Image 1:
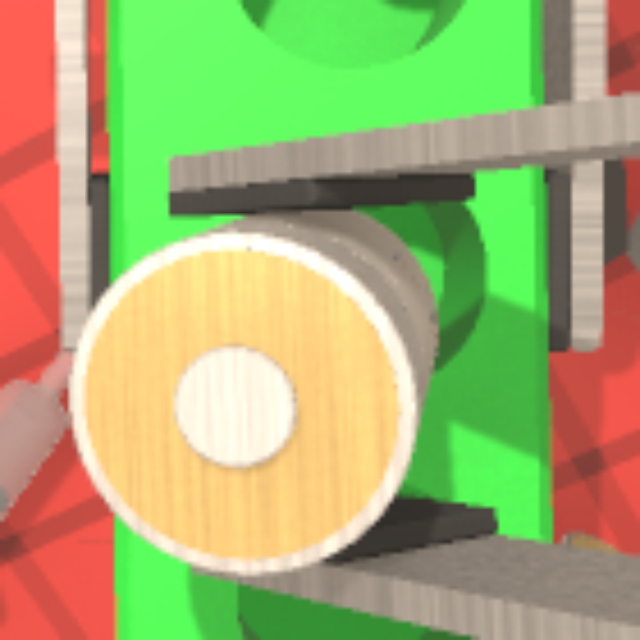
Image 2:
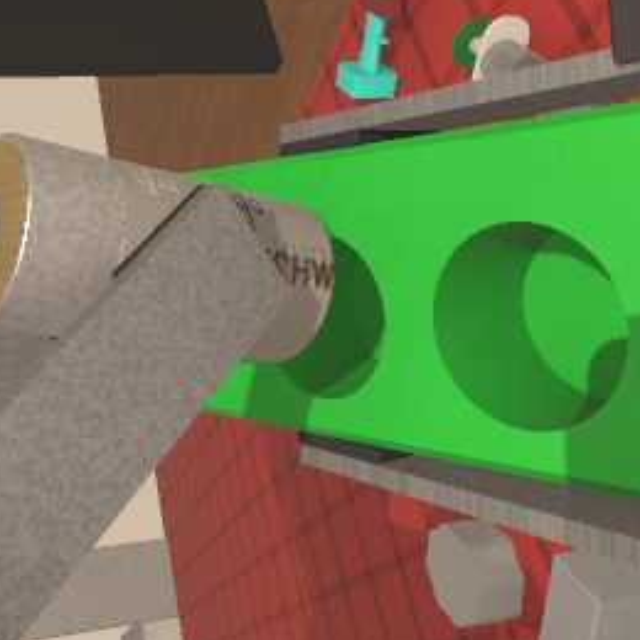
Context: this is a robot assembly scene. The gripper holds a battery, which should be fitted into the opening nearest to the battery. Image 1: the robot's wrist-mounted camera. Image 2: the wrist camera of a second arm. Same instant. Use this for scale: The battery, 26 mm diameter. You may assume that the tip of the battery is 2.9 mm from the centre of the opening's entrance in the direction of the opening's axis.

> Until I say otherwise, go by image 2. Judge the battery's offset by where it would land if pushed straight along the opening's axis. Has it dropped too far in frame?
No
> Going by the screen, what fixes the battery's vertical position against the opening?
Bring it lower
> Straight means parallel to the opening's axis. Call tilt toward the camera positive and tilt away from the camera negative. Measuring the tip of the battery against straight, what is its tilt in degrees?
+2.9°
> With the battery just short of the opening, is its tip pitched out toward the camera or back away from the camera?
Out toward the camera
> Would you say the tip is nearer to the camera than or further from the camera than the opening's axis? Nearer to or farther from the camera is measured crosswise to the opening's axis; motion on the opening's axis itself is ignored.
further
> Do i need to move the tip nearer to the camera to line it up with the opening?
yes
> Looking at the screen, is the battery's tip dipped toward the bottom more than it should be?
Yes
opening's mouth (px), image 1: (358, 272)
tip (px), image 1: (308, 325)
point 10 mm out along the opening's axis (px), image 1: (372, 273)
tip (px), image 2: (279, 281)
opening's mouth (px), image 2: (318, 315)
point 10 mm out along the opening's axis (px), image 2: (272, 322)
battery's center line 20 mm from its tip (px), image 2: (176, 262)
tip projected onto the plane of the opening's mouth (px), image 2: (292, 280)
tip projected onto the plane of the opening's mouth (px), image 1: (305, 324)
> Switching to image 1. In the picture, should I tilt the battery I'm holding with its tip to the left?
Yes
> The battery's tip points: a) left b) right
b
